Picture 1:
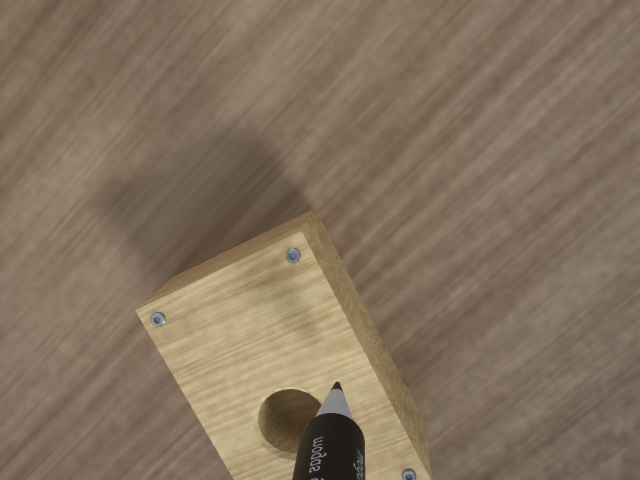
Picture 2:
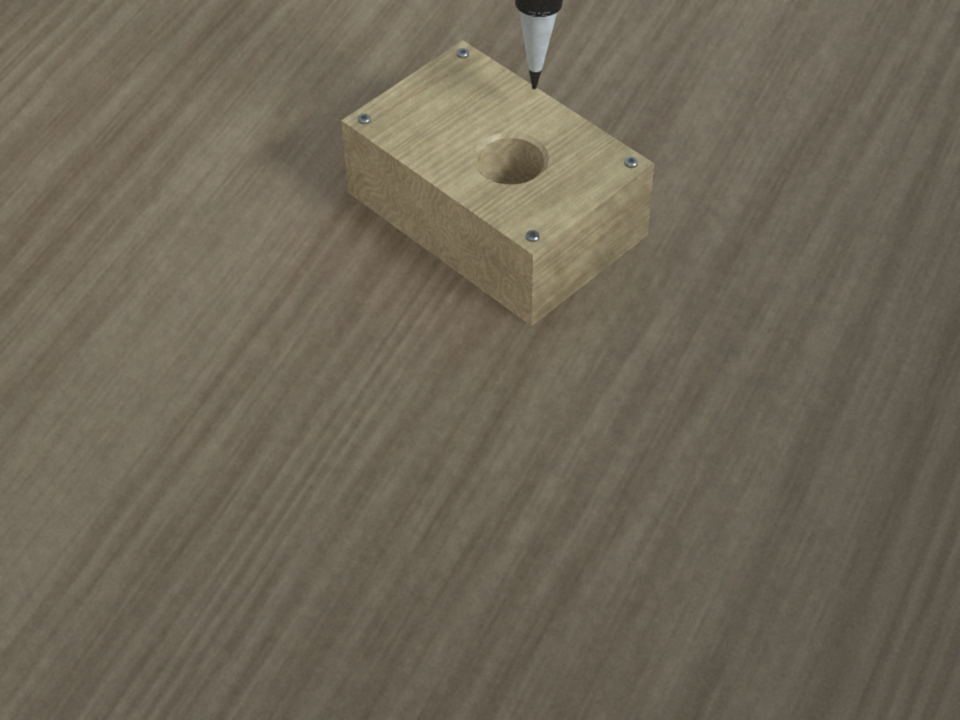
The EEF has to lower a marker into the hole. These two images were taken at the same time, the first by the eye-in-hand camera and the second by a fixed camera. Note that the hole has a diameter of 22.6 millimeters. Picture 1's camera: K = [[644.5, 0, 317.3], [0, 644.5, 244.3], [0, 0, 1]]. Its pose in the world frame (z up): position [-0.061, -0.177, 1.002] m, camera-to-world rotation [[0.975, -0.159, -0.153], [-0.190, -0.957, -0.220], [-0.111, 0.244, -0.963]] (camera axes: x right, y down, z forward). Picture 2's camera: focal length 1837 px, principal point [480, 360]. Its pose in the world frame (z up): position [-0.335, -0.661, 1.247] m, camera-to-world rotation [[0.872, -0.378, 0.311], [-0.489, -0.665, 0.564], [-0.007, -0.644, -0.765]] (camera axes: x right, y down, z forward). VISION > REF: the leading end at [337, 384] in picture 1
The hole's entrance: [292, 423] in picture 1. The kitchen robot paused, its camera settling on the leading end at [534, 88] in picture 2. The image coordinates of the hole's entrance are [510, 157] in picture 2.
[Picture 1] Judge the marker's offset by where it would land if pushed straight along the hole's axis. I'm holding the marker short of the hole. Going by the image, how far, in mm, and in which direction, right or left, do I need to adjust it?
10 mm, left
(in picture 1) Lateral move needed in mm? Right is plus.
-10 mm
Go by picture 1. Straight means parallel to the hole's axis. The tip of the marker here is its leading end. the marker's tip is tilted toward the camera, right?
no
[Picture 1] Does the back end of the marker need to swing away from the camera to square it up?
Yes
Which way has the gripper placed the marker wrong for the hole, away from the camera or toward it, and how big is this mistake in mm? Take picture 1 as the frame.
Toward the camera, 22 mm.
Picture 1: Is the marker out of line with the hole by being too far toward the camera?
Yes
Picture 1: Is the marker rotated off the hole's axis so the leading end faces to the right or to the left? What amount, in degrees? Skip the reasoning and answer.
2 degrees left
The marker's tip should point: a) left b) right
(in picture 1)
b
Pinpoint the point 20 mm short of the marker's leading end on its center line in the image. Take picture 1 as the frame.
[334, 415]
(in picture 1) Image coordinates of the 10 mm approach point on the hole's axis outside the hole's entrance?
[287, 440]
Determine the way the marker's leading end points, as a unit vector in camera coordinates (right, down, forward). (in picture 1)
[0.07, -0.19, 0.98]
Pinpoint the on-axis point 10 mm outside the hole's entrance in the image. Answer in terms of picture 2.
[510, 135]
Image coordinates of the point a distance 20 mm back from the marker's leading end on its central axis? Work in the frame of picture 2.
[536, 40]
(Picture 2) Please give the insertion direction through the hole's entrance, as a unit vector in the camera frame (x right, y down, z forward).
[0.01, 0.64, 0.76]
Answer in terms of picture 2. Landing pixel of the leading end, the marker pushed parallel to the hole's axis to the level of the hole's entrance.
[533, 110]
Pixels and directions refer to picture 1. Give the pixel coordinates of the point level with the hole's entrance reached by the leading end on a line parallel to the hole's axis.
[340, 369]
